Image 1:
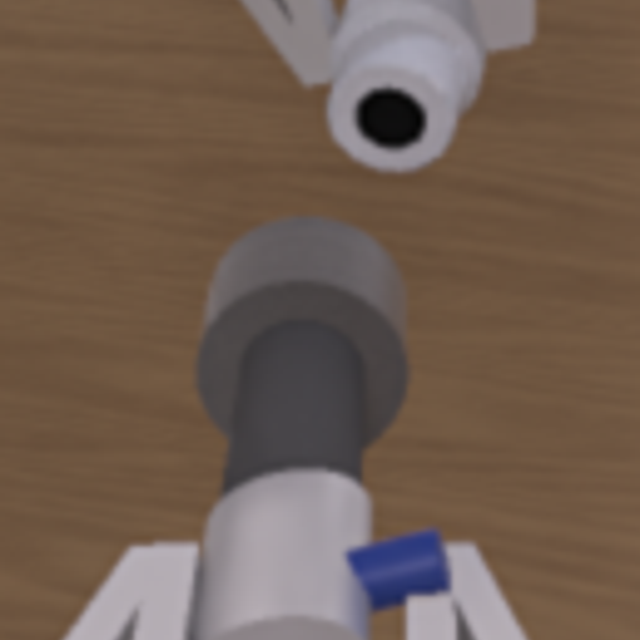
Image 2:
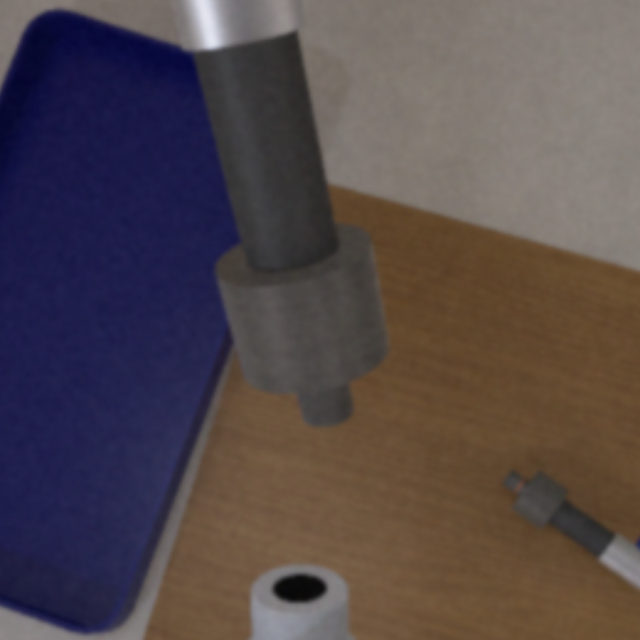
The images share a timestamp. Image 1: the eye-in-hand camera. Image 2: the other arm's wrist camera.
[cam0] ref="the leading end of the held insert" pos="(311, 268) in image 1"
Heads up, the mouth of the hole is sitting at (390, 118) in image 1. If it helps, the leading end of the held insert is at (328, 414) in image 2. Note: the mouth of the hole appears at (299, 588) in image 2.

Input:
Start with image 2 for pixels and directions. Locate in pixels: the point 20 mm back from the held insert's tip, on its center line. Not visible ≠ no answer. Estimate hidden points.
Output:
(294, 261)

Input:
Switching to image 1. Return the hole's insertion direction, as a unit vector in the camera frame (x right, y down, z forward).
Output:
[0.11, -0.58, 0.81]

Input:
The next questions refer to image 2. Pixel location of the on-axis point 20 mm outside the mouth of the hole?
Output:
(296, 452)

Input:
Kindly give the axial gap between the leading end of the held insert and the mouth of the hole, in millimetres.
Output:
25

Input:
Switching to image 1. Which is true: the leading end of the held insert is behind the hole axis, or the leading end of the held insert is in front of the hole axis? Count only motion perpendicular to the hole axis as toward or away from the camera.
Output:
behind

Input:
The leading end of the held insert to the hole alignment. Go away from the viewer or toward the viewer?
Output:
toward

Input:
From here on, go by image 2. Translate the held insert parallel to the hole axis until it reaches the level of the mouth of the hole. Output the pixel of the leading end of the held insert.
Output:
(330, 586)

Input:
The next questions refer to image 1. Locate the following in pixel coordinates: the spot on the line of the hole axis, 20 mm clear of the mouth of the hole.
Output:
(360, 227)

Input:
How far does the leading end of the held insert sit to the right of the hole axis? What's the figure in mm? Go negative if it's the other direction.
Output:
-3

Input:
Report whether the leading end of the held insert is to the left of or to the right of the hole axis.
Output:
left

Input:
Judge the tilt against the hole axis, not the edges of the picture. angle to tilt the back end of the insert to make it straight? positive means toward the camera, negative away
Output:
-12°

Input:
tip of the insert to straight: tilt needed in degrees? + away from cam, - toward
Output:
-12°

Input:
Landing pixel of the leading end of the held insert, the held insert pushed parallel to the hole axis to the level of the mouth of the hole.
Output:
(354, 129)

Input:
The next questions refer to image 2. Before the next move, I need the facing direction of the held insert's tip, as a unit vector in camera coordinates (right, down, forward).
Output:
[0.17, 0.80, 0.57]

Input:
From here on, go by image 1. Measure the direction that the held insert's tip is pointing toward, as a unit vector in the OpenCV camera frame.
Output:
[-0.03, -0.44, 0.90]

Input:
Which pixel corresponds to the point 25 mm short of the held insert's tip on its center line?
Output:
(300, 398)

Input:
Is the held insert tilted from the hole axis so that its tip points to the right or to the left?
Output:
left

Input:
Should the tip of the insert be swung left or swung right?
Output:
It should be swung right.
